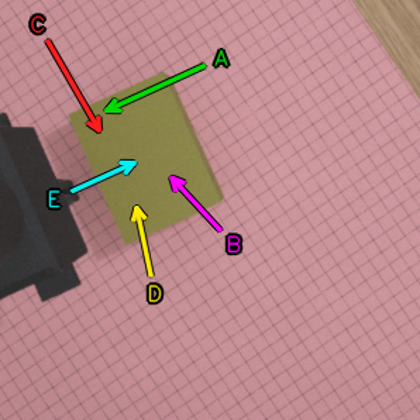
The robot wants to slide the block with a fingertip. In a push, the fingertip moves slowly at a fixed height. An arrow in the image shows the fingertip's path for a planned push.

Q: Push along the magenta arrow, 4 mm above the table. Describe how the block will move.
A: It slides along with almost no turn.
